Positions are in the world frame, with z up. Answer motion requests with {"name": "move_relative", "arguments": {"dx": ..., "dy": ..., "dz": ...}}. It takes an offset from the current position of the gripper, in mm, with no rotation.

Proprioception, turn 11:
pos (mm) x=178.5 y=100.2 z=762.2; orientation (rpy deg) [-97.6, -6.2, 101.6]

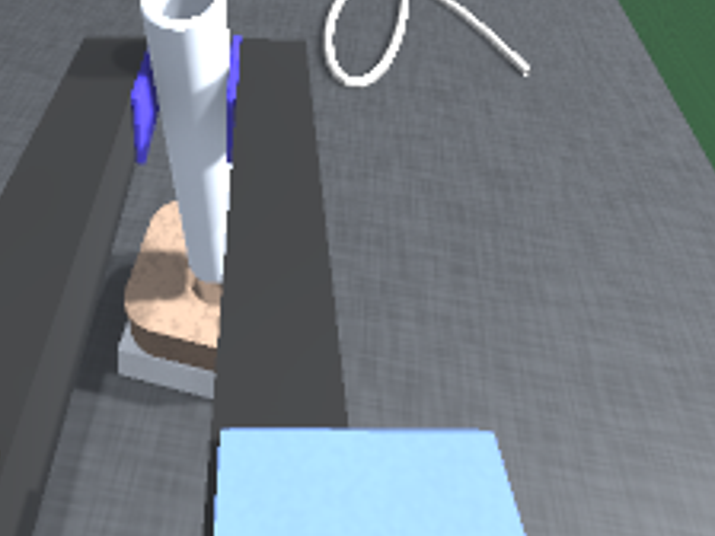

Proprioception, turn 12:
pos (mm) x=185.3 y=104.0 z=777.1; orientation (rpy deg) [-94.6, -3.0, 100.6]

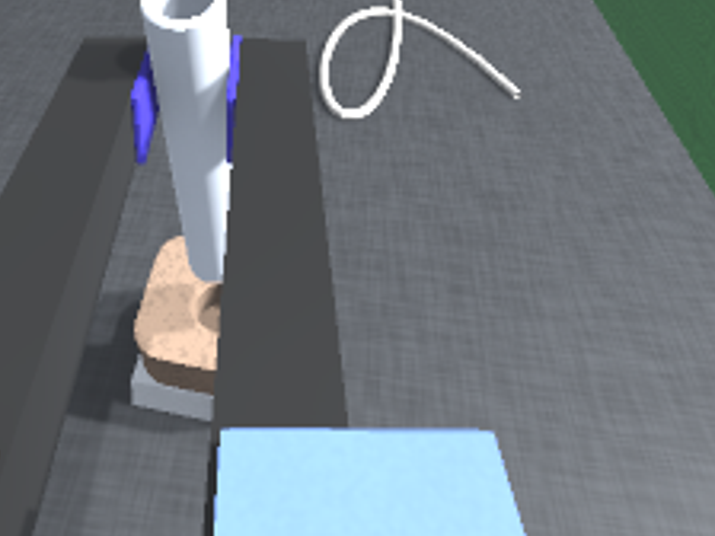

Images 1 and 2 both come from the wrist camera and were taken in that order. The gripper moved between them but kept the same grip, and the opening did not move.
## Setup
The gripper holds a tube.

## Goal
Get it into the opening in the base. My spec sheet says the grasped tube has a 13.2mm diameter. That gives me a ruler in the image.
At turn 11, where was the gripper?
x=178.5 y=100.2 z=762.2
